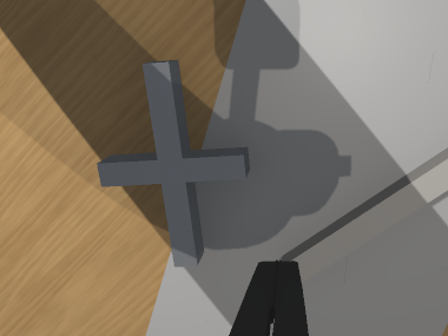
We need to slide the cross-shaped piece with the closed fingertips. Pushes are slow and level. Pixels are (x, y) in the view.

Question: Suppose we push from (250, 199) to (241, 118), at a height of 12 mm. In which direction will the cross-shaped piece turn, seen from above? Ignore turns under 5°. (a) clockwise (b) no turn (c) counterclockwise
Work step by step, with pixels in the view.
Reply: In the view, it goes mostly up.
The center of mass is at (176, 166).
The push's line passes right of the center of mass.
Pushing up, right of the center of mass, turns it counterclockwise.
Answer: c
